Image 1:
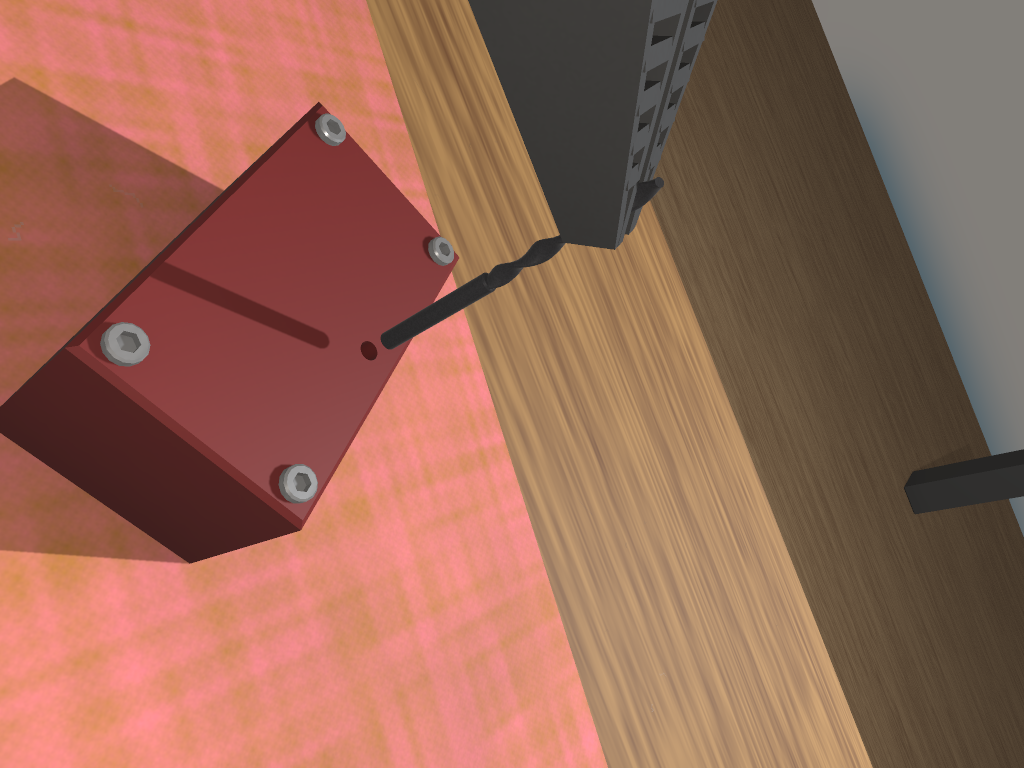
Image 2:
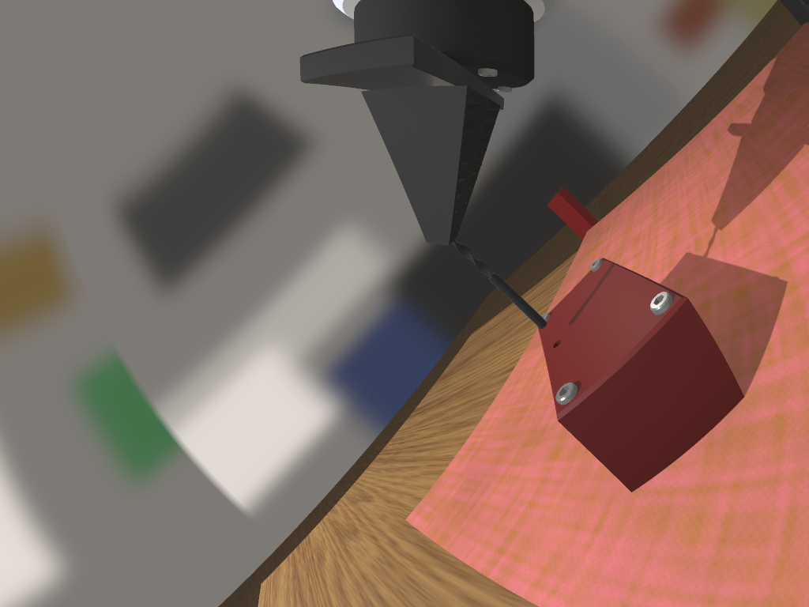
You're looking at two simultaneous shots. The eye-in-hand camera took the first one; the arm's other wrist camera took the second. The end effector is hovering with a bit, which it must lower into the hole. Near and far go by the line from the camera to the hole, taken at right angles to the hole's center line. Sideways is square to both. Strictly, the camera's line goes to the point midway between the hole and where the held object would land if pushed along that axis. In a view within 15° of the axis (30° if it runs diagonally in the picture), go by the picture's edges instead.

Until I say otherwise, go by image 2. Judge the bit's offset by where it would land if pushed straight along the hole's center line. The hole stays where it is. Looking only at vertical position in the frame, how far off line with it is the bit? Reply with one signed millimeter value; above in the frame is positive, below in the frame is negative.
+1 mm
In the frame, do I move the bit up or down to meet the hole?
down
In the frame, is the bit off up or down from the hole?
up
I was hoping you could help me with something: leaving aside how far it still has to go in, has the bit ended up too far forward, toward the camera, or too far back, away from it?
back
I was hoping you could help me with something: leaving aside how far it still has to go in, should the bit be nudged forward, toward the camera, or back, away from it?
forward
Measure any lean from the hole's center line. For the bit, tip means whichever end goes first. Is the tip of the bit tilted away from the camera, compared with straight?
Yes
